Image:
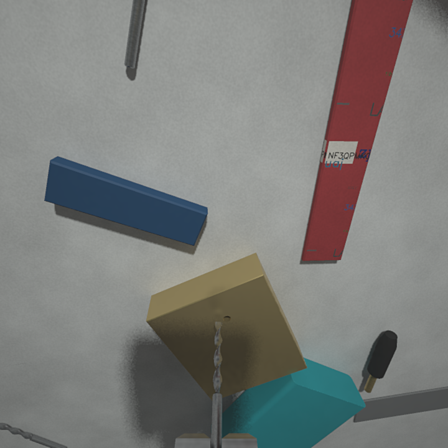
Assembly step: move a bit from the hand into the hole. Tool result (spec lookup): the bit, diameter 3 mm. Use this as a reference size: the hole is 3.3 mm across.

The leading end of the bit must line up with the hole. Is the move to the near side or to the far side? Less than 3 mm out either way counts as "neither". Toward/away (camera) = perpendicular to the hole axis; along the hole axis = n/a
neither

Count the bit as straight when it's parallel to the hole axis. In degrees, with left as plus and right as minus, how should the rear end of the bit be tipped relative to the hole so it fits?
-5°

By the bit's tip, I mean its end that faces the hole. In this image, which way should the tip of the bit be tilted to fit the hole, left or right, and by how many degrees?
Left, 5 degrees

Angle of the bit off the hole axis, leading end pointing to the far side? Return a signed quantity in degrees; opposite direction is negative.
-3

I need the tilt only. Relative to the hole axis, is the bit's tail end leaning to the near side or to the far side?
Far side
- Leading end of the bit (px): x=218, y=322
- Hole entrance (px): x=227, y=318
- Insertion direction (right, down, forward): [-0.09, -0.46, 0.88]
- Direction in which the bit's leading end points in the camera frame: [0.00, -0.51, 0.86]
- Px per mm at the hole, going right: 2.4
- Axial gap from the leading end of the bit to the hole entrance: 2.1 mm
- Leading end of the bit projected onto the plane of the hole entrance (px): x=218, y=318
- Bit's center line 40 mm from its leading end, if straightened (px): x=228, y=434
